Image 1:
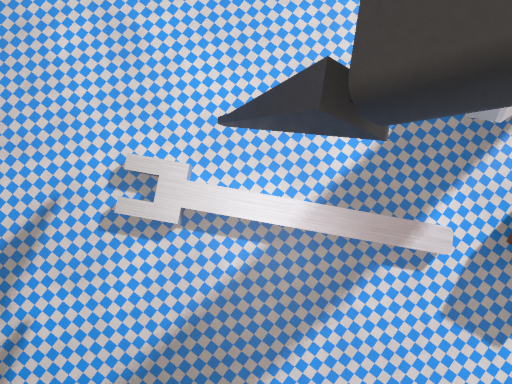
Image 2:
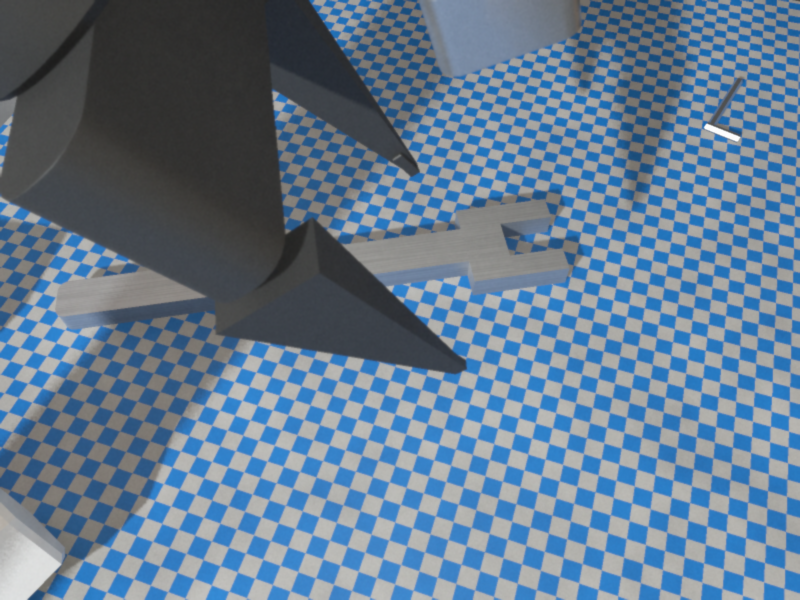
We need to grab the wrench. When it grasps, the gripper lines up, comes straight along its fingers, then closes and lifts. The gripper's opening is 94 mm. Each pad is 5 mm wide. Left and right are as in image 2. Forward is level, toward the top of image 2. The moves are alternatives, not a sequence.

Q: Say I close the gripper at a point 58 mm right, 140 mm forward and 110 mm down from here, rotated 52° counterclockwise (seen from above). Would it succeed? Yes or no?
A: No

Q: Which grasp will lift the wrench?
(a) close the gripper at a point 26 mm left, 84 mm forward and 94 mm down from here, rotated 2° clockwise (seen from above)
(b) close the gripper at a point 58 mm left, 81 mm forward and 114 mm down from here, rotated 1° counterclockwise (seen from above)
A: (b)

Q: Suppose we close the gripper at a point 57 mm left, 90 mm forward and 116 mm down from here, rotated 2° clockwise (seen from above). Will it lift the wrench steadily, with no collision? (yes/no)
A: yes

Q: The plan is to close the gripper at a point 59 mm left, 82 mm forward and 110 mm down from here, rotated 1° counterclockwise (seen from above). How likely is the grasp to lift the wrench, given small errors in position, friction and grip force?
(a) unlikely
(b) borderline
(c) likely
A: b

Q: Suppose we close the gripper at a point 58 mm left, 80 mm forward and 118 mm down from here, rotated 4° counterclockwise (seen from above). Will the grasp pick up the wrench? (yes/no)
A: yes

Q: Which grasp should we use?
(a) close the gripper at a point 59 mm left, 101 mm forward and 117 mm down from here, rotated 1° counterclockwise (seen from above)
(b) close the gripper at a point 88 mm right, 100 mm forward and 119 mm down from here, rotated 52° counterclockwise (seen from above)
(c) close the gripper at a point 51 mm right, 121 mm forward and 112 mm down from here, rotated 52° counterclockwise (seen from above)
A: (a)
